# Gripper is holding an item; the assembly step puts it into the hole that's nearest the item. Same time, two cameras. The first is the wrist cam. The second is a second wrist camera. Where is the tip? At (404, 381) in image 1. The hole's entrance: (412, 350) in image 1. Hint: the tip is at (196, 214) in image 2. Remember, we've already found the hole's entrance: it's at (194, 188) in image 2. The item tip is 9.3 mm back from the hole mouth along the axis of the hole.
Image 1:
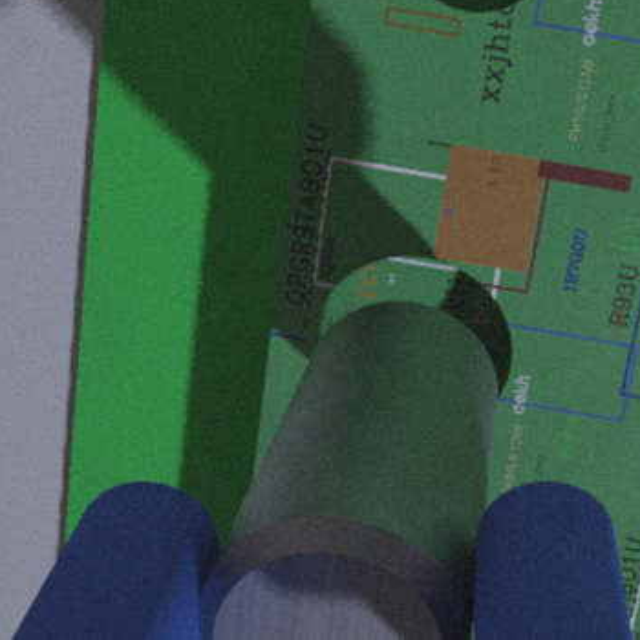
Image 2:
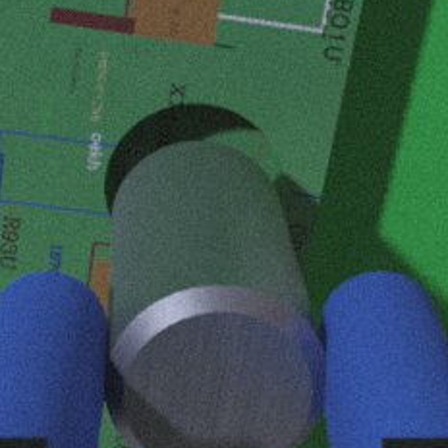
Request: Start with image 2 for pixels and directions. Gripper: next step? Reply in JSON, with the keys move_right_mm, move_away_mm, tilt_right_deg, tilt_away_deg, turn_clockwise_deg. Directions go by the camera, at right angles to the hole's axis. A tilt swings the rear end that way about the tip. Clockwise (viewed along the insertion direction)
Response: {"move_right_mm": 0.0, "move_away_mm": -0.2, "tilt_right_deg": -1, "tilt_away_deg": 1, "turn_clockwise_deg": 0}
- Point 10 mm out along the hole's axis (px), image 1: (403, 385)
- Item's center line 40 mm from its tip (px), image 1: (345, 592)
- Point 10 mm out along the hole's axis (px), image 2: (196, 215)
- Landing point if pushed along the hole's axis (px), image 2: (194, 189)
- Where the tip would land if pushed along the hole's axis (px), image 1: (412, 348)

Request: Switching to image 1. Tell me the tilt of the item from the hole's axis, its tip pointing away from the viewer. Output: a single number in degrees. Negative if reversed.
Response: -1

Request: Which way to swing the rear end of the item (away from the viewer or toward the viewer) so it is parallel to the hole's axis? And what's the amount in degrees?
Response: Toward, 1°
